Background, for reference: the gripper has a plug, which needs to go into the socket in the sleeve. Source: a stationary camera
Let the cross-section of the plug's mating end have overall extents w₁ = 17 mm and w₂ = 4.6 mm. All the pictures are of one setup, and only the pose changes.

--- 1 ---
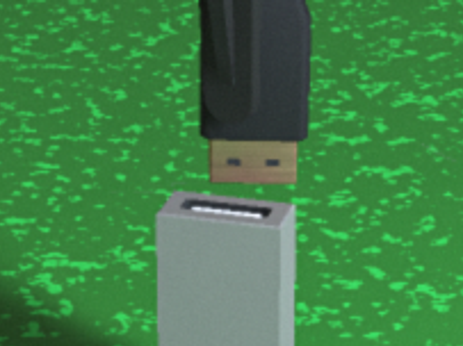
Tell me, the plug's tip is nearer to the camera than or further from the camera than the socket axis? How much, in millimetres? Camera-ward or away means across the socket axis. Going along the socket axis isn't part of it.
9 mm further

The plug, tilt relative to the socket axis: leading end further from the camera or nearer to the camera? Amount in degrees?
4° nearer

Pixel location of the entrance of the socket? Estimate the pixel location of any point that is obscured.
(226, 208)

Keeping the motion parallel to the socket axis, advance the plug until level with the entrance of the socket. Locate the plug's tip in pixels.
(252, 190)

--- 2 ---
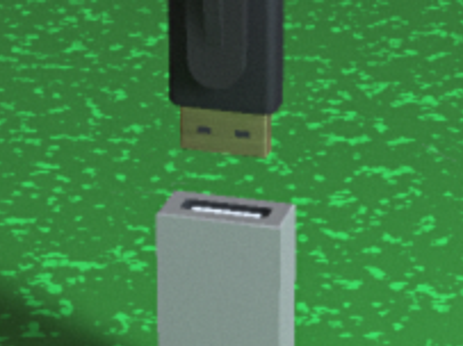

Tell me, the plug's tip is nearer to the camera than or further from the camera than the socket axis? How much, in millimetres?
0 mm

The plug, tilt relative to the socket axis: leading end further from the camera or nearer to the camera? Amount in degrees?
0°

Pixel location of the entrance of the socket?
(226, 208)

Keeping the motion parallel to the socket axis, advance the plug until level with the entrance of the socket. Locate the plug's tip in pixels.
(226, 208)

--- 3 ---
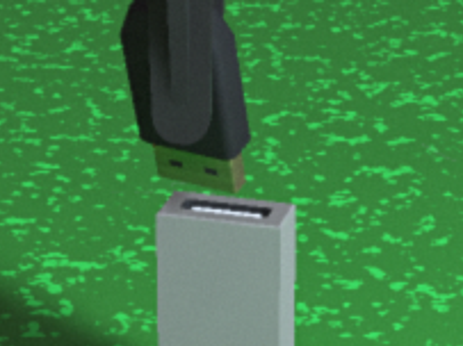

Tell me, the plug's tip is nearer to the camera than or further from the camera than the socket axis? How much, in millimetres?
5 mm nearer

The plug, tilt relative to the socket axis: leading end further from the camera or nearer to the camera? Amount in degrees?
15° further

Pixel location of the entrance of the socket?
(226, 208)

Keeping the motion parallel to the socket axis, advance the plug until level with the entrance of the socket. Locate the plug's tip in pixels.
(202, 217)

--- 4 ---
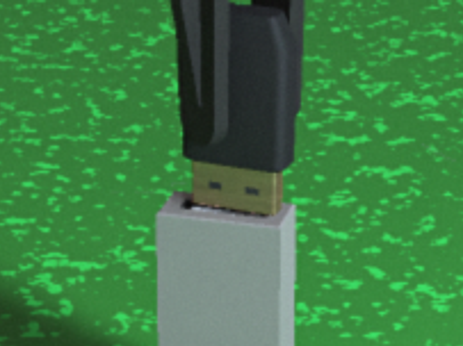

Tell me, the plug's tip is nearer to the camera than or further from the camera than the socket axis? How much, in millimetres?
1 mm nearer

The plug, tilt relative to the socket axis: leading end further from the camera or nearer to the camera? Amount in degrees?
3° nearer

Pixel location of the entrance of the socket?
(226, 208)

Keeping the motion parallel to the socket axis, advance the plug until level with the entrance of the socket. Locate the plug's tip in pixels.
(237, 210)

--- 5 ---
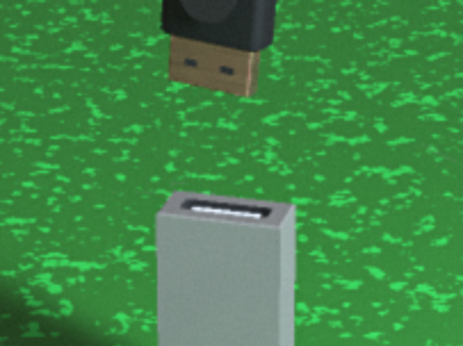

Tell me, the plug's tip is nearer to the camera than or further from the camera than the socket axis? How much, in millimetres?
4 mm further

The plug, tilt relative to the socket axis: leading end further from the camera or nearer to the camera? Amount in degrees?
5° nearer

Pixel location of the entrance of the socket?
(226, 208)

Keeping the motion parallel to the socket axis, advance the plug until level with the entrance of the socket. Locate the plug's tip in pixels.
(212, 201)
